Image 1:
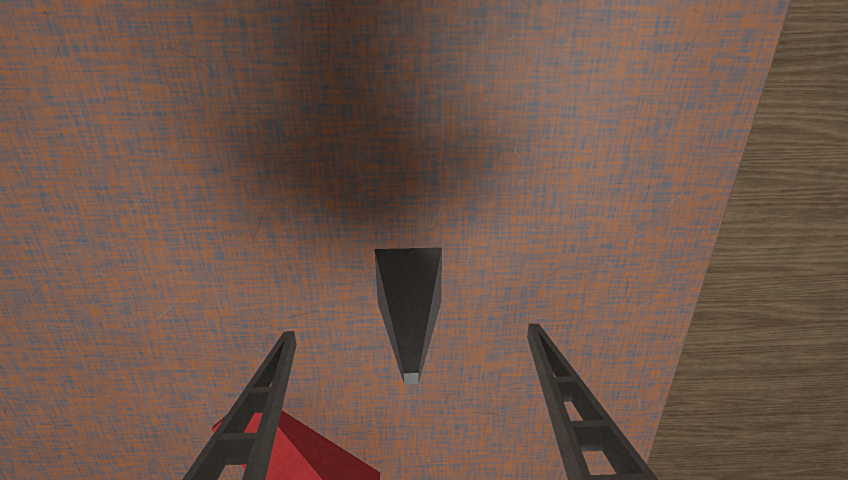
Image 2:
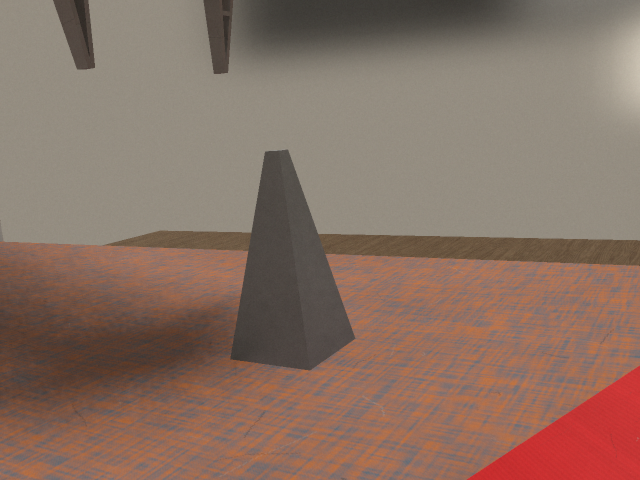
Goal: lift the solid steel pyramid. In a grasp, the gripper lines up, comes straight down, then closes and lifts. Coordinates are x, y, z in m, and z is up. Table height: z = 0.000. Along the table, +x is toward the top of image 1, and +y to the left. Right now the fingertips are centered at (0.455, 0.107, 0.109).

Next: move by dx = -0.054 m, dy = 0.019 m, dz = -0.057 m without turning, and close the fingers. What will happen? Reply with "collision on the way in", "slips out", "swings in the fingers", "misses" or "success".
success
